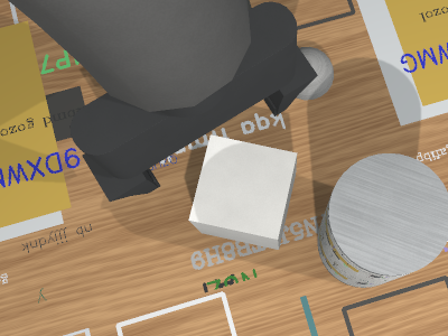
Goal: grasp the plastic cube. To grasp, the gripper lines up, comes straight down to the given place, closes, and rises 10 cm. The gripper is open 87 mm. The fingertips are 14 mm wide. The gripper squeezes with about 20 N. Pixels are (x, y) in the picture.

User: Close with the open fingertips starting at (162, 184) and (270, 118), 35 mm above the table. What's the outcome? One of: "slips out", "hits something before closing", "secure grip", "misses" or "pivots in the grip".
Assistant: slips out
